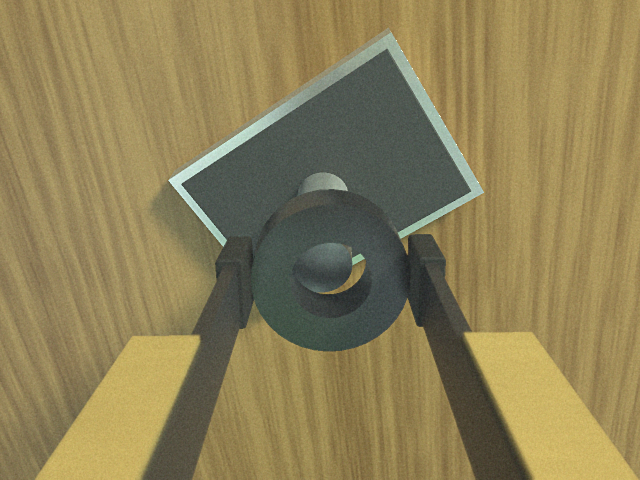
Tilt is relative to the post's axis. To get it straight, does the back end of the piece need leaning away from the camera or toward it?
Away from the camera

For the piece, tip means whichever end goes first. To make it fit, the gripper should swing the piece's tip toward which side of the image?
Right

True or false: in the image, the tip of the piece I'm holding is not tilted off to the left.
False

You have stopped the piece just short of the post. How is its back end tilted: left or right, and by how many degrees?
Right, 3°

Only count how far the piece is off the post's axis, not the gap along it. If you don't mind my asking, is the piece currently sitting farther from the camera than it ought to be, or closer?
closer

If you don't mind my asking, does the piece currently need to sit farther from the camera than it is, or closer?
farther

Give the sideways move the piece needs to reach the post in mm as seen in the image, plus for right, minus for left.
-2.7 mm

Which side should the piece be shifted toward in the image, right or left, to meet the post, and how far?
Left, 2.7 mm
